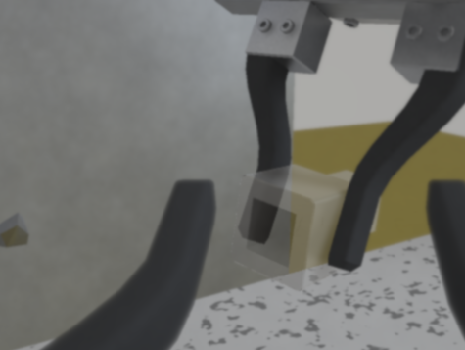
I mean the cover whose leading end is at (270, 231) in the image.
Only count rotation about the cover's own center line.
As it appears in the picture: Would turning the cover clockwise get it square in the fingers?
No

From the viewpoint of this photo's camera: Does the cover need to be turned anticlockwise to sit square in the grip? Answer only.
Yes

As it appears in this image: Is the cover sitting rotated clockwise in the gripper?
Yes

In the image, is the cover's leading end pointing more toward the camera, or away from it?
Toward

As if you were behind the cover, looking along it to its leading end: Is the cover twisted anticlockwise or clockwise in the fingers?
Anticlockwise
